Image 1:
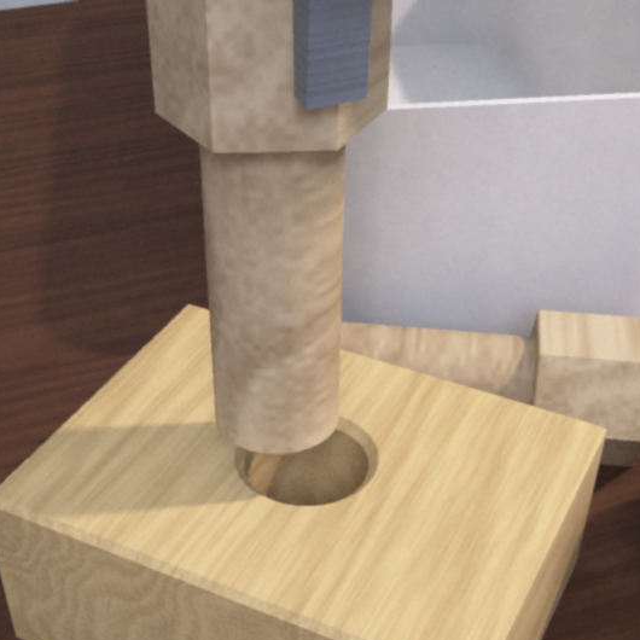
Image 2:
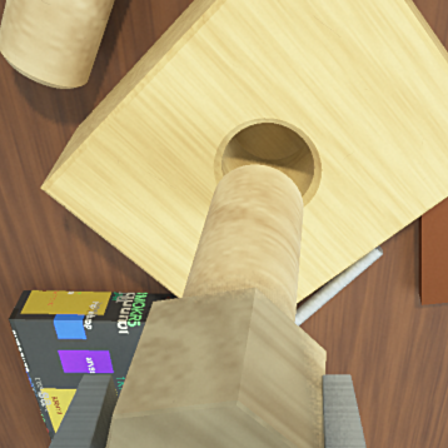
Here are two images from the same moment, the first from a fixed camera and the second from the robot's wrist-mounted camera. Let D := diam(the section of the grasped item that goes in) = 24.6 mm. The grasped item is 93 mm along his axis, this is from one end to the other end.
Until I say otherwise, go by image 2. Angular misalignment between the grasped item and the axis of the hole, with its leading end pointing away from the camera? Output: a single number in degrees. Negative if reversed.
1

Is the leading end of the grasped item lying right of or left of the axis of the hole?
left

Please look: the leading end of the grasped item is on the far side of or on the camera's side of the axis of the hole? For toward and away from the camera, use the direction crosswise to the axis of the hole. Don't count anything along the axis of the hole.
far side

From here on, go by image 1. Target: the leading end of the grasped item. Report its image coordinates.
[277, 423]

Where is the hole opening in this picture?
[306, 456]

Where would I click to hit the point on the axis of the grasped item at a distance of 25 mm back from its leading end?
[275, 316]

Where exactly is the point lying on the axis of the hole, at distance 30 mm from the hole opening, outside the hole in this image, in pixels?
[306, 336]

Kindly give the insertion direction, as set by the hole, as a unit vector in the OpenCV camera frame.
[0.00, 0.75, 0.66]

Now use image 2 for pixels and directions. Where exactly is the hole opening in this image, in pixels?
[267, 171]

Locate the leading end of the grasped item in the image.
[258, 204]

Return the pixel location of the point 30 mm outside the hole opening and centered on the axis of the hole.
[263, 228]

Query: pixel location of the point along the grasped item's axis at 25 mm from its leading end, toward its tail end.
[249, 254]

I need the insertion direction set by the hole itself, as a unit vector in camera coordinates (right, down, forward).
[-0.01, -0.68, 0.74]

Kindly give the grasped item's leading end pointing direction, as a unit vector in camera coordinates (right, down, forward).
[0.04, -0.66, 0.75]

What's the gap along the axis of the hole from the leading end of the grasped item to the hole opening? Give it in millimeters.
8.4 mm

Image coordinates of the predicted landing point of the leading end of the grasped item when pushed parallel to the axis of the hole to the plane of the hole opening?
[259, 189]

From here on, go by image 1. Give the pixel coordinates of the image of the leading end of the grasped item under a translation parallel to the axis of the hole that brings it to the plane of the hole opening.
[277, 455]
